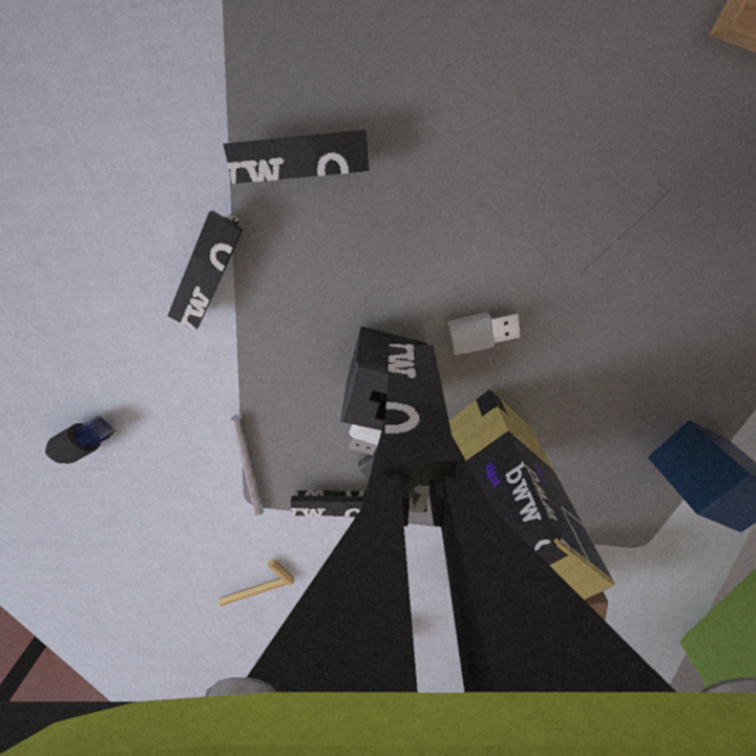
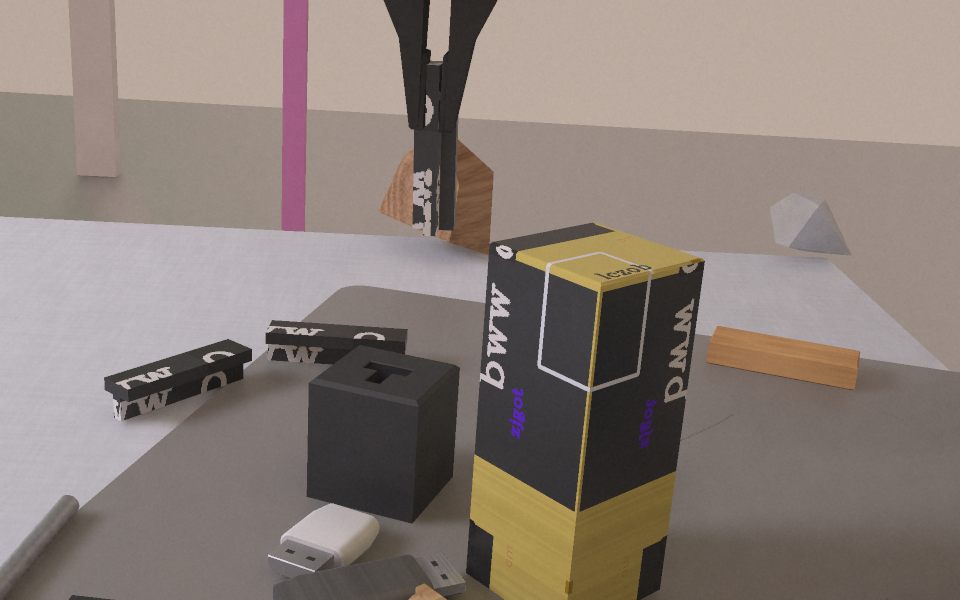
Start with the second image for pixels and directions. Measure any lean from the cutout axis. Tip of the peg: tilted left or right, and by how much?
Right by 2°

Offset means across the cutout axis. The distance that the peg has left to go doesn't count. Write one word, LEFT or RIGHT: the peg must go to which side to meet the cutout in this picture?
LEFT

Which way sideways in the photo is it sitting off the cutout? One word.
right

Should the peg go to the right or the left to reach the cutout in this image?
The left

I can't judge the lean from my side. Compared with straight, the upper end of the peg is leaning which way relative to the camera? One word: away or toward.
away

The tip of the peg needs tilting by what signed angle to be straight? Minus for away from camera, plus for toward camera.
-3°

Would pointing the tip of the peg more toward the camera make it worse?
Yes

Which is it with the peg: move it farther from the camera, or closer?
Move it closer to the camera, 36 mm.

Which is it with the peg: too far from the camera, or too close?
Too far from the camera, 36 mm.

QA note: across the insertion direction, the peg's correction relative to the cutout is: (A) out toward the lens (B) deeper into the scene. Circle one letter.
A
